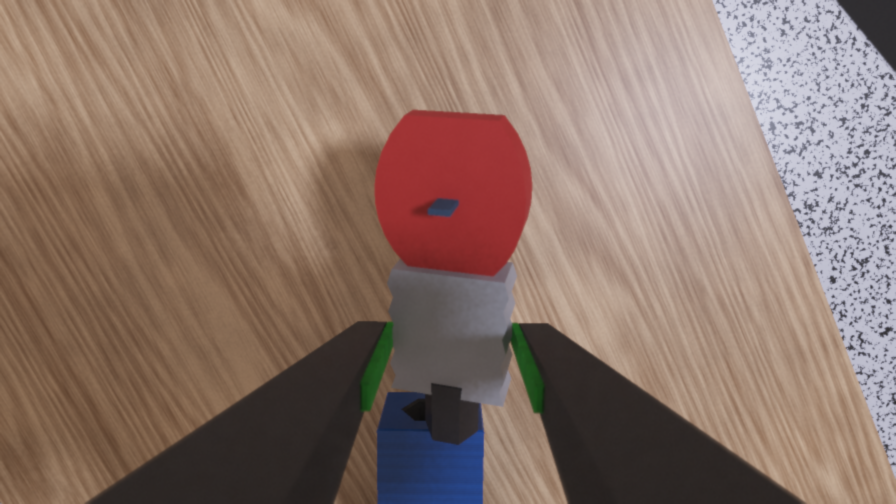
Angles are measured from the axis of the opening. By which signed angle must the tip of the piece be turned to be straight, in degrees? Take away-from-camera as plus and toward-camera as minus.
-15°

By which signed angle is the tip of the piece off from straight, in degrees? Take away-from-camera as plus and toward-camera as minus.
+15°

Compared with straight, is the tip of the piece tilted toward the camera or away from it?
The tip is tilted 15° away from the camera.

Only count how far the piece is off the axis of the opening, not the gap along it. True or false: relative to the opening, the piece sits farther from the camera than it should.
False

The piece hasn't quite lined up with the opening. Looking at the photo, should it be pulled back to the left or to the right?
It should be pulled back to the left.

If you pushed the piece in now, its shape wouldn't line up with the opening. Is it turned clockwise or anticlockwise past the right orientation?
It's turned clockwise past it.

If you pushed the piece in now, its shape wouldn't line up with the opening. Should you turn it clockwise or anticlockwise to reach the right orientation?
Turn it anticlockwise.
